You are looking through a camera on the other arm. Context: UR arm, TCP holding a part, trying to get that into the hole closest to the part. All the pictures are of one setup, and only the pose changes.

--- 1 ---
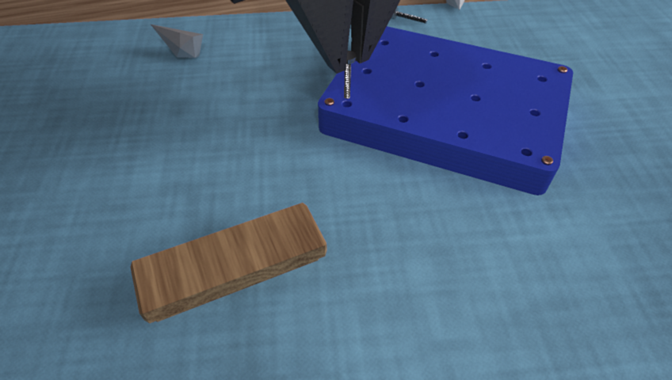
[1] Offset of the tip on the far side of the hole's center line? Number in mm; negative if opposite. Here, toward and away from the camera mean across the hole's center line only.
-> 0
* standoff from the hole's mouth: 4 mm

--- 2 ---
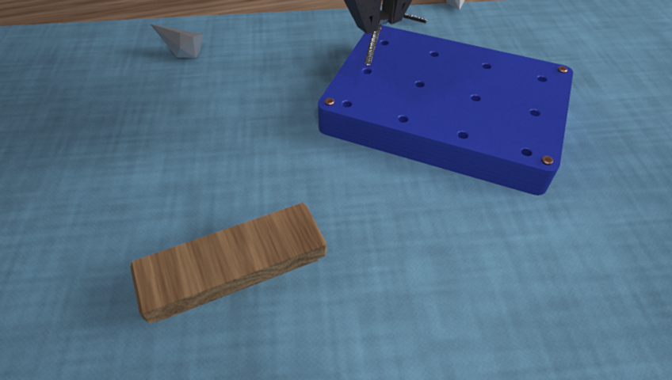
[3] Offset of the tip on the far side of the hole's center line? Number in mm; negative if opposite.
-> -3
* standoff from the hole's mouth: 25 mm

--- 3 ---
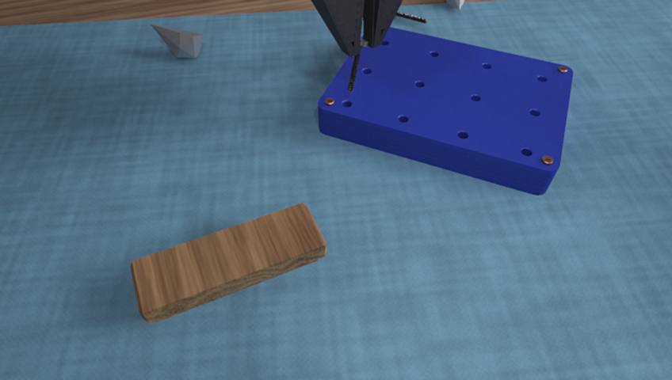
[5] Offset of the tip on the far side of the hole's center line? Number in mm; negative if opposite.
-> -1
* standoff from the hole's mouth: 9 mm

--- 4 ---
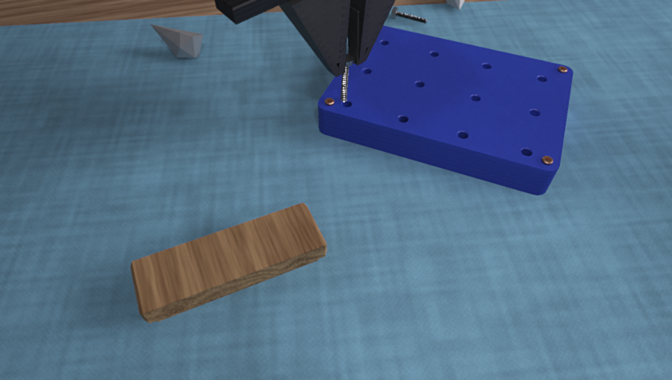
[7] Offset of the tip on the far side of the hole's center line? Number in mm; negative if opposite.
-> 2
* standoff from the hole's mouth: 0 mm

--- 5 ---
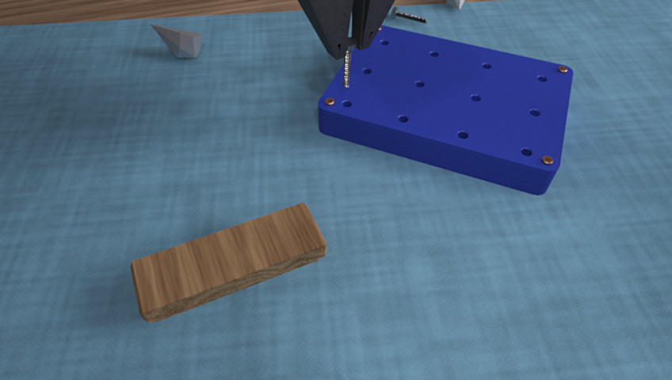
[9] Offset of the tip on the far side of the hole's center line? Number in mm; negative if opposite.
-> 1
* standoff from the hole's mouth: 10 mm

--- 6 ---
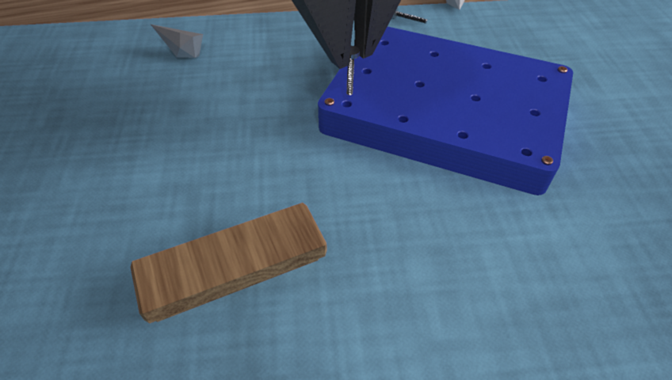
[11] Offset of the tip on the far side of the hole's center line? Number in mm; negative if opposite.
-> -1
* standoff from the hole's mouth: 7 mm

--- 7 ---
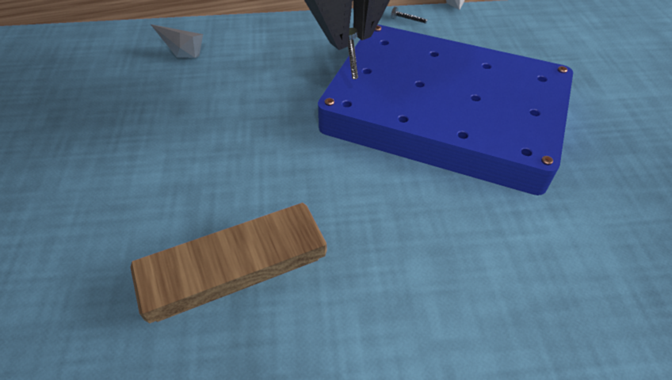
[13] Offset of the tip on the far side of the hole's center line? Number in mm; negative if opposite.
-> 4
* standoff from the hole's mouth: 12 mm

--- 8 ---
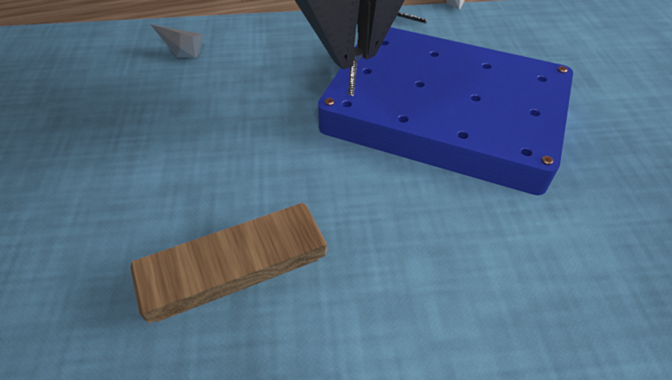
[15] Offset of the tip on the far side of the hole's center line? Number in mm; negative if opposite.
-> 1
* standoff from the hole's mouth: 5 mm
